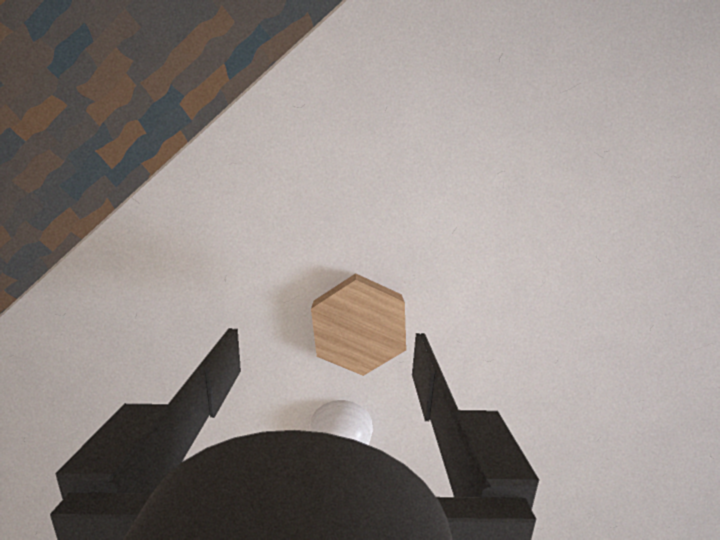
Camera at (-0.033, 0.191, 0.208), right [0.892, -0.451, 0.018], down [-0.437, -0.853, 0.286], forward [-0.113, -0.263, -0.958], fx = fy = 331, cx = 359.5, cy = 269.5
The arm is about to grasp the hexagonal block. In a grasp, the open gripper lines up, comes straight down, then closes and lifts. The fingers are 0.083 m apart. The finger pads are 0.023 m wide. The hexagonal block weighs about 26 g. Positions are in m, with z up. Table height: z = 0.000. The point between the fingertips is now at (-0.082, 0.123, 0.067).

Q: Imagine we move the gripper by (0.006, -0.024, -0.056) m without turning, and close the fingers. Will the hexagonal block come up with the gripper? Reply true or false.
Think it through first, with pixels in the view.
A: Open fingertips: (296, 330) and (422, 333)
Their height above the table: 0.011 m
Way in: clear.
The fingers overlap it by 0.003 m from their tips.
Width at the pads: 0.061 m
Once gripped, the pads press on it head-on.
Weight: about 26 g
Center of mass: (359, 325), 0.004 m horizontally from the middle of where it's gripped
The pads can hold that.
Answer: true
